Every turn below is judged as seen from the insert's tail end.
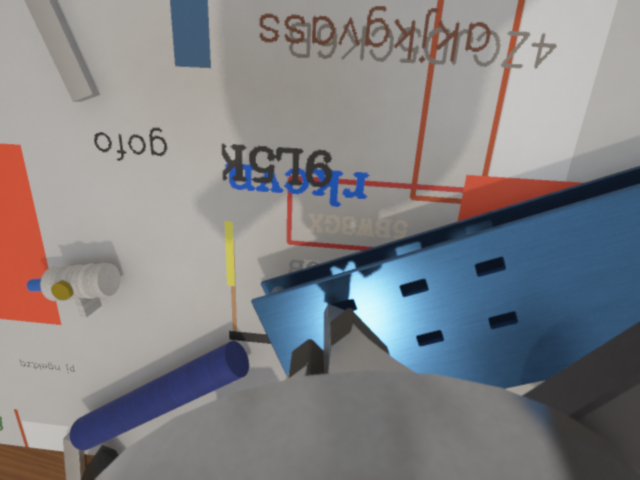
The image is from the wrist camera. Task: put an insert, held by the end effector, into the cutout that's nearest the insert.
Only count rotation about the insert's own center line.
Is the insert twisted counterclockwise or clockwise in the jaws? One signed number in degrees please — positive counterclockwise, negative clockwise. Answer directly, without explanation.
26
